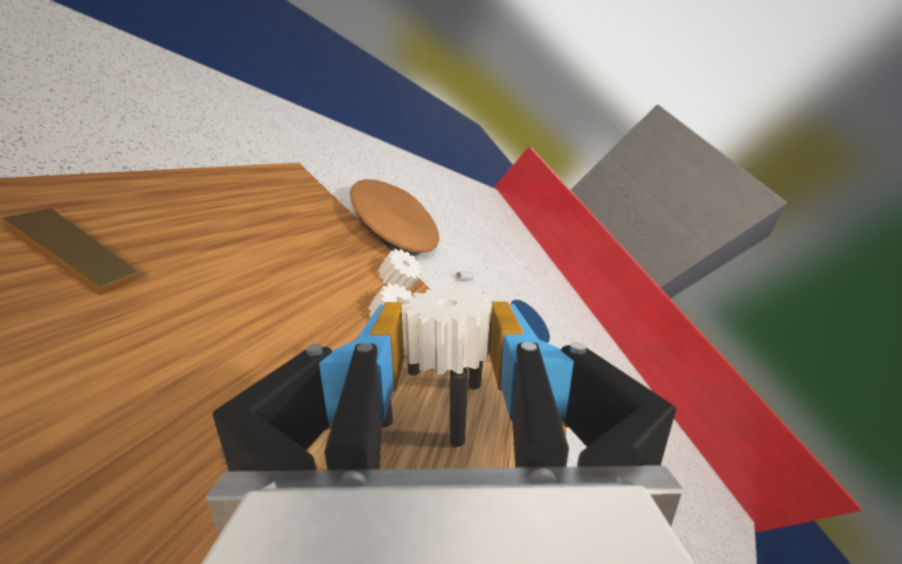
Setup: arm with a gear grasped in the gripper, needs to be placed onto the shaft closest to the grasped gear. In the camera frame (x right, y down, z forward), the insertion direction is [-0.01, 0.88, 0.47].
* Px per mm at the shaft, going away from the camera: 1.5
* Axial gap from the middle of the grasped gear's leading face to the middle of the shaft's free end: 1.03 cm

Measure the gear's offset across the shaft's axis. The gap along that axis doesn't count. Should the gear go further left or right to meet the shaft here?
right

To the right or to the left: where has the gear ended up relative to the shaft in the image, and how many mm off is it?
To the left, 5.5 mm
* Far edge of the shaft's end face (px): (458, 365)
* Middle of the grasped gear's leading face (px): (447, 349)
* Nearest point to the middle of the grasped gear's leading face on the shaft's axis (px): (459, 352)
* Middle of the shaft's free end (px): (459, 370)

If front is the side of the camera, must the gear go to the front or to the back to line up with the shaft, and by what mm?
To the front, 1.6 mm.

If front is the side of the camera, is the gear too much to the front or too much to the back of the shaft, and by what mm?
Too much to the back, 1.6 mm.
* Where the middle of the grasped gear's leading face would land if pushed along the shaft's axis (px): (447, 367)
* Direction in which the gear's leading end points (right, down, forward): [0.00, 0.95, 0.32]

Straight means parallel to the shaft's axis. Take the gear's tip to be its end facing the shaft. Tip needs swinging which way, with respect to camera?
Away from the camera.

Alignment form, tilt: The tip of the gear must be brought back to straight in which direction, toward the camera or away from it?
The tip must be brought back 9° away from the camera.
